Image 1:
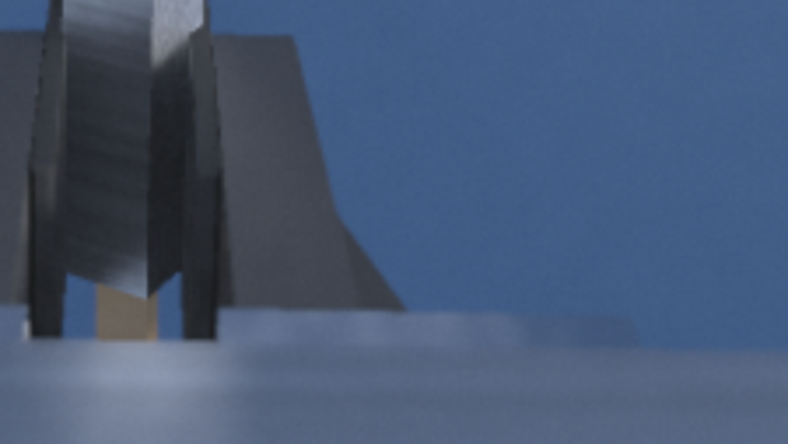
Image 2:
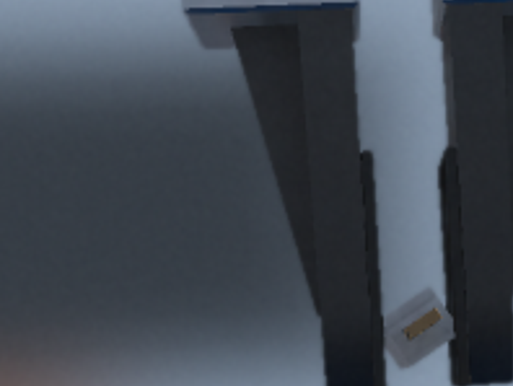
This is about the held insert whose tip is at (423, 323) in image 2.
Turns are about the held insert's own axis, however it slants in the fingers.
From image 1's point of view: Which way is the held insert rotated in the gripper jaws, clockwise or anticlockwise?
Clockwise
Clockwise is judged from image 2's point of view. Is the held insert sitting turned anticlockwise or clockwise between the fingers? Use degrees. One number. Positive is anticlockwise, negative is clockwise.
+31.0
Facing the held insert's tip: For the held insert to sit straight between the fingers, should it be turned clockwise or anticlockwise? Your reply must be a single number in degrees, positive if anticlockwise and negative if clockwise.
-31.0
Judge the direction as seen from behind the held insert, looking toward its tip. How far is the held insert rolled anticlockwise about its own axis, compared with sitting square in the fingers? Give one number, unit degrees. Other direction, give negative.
-31.0
